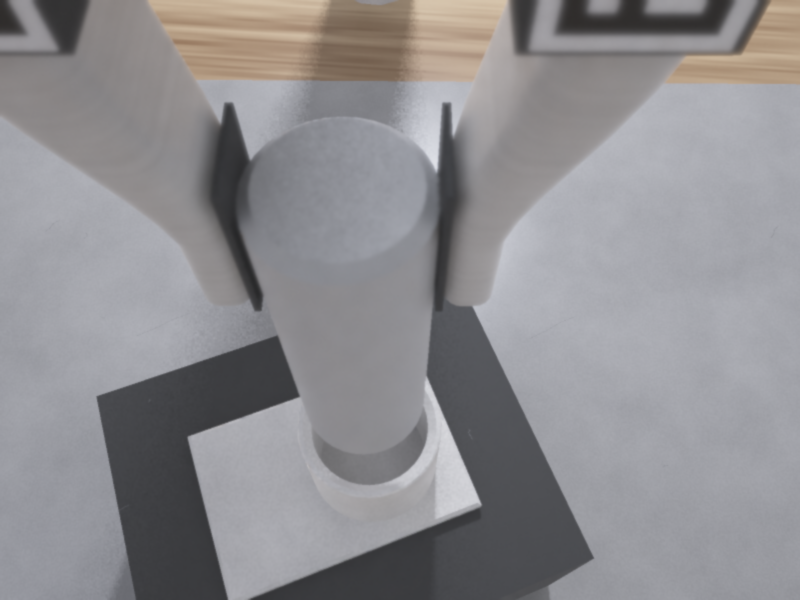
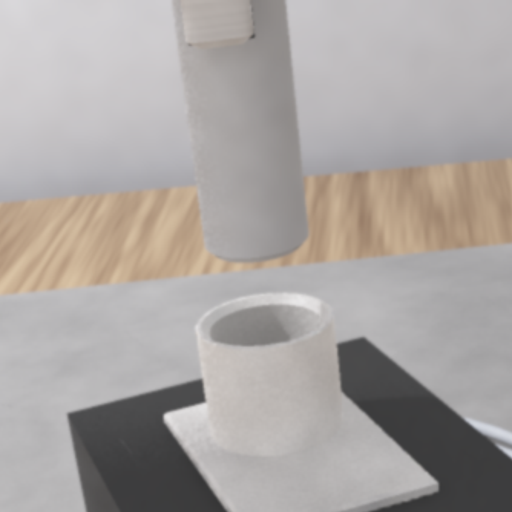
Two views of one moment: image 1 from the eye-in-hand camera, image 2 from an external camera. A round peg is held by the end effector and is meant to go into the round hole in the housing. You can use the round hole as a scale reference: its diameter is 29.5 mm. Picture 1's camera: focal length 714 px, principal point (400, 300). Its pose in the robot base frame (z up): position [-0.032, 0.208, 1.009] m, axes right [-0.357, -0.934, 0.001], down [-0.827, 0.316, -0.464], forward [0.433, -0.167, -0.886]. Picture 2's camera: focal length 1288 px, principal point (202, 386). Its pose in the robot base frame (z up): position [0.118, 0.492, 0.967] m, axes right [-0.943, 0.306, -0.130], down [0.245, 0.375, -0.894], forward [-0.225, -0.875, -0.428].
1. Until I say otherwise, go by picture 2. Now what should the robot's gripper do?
It's lined up and straight, so guide it straight in.
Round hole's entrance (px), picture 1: (369, 424)
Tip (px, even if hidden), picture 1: (364, 398)
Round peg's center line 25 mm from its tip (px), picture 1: (359, 354)
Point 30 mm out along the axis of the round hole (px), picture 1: (364, 380)
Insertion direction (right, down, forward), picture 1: [0.00, 0.46, 0.89]
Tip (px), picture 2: (257, 246)
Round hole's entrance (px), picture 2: (264, 319)
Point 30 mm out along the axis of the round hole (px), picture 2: (251, 210)
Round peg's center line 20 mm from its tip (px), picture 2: (248, 170)
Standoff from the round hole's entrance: 20.3 mm
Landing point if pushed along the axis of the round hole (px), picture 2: (266, 319)
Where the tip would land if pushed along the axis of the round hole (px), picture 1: (368, 426)
